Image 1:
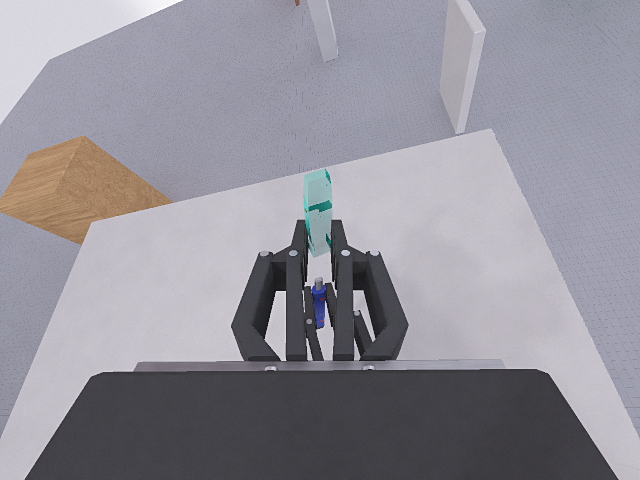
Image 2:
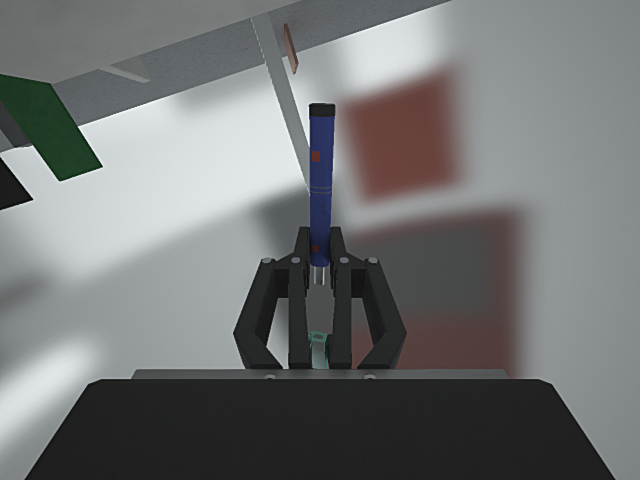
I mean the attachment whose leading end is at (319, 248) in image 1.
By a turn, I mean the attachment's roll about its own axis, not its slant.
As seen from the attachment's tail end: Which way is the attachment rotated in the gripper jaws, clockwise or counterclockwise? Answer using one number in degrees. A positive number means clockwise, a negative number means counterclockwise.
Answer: -24
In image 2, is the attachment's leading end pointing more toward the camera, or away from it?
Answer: Toward
